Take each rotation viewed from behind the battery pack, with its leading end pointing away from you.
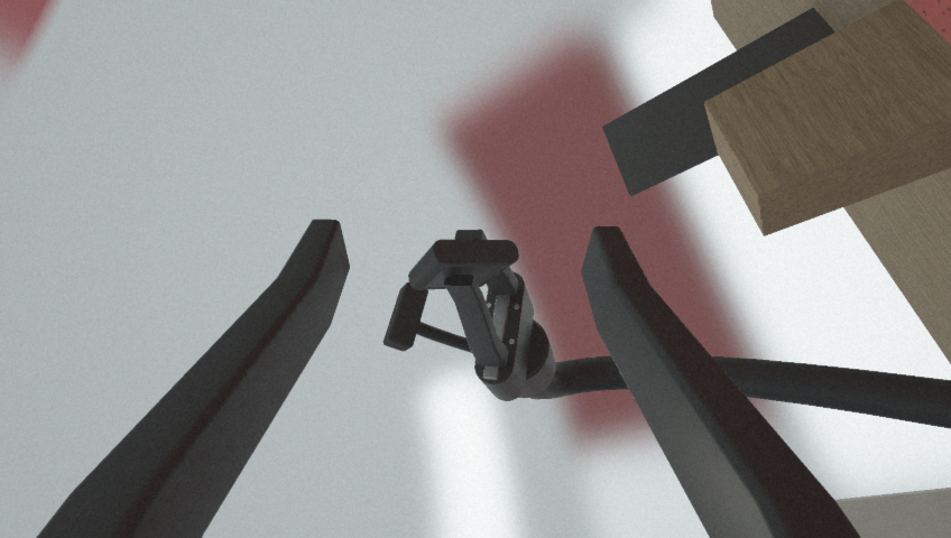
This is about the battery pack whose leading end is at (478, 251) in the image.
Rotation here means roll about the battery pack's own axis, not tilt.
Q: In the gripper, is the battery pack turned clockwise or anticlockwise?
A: clockwise
